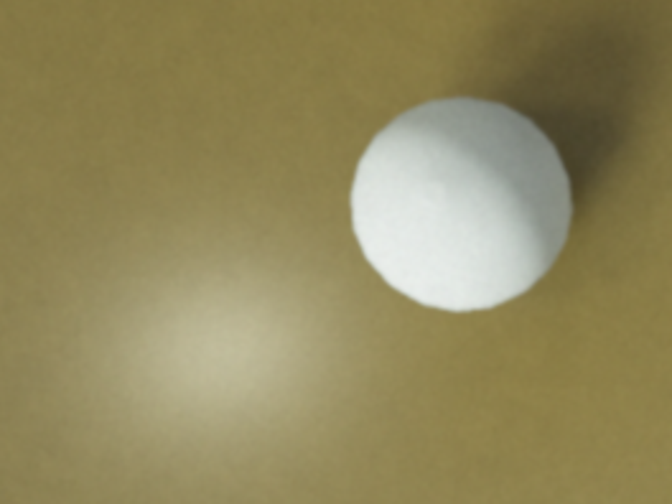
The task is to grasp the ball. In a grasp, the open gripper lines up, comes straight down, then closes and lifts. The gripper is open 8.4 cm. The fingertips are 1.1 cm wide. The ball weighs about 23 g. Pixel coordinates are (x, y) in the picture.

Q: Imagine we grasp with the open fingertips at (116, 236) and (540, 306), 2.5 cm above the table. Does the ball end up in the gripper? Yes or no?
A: No
